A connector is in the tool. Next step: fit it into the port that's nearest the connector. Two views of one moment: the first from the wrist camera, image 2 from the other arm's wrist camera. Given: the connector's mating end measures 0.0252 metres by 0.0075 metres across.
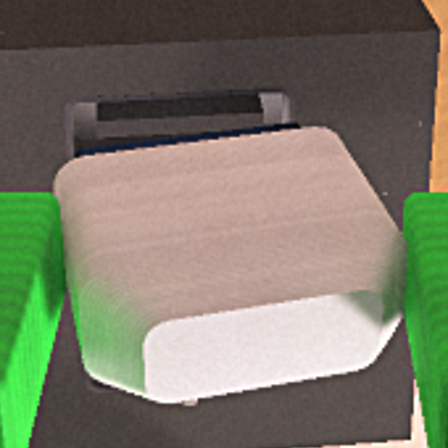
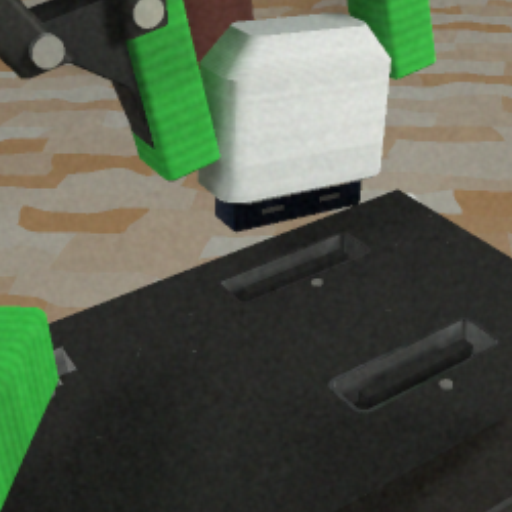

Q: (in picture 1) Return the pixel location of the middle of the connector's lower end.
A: (190, 163)
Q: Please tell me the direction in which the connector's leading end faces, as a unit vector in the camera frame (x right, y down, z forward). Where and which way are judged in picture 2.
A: [-0.08, 0.89, 0.44]
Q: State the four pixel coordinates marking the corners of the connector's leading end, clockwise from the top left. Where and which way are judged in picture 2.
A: (213, 215), (337, 188), (361, 204), (234, 233)
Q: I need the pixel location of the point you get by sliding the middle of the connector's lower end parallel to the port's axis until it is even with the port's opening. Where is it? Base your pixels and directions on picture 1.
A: (184, 118)
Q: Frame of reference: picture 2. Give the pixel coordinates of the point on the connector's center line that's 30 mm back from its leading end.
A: (298, 39)
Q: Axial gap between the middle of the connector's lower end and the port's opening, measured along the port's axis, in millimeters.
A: 10.6 mm
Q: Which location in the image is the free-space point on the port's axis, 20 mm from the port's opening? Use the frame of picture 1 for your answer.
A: (191, 218)
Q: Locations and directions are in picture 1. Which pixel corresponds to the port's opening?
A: (181, 128)
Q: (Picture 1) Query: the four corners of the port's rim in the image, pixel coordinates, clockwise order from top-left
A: (69, 103), (289, 92), (288, 152), (73, 164)
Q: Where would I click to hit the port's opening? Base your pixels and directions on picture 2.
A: (295, 266)
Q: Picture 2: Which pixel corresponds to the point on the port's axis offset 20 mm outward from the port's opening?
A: (286, 164)
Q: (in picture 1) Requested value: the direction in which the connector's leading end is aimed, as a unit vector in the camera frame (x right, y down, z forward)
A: [-0.26, -0.44, 0.86]
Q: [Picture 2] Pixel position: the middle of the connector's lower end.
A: (288, 209)
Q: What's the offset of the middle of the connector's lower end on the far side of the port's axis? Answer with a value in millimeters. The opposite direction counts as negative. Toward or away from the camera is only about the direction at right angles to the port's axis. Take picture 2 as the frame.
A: 1.3
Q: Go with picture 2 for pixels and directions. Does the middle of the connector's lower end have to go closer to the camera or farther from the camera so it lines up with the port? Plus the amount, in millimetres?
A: closer, 1.3 mm
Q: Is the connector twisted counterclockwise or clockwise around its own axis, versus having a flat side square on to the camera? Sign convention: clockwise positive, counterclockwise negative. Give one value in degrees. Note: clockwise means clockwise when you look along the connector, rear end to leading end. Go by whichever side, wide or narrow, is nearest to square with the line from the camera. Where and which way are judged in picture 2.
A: -33
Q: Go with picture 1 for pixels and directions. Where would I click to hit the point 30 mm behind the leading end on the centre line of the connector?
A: (258, 328)
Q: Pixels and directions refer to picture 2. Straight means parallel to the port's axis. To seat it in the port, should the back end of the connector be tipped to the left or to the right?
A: left
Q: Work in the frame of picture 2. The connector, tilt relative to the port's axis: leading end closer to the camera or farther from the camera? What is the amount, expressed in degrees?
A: closer, 3°
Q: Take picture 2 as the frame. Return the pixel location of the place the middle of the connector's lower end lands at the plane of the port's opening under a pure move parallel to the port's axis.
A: (293, 262)
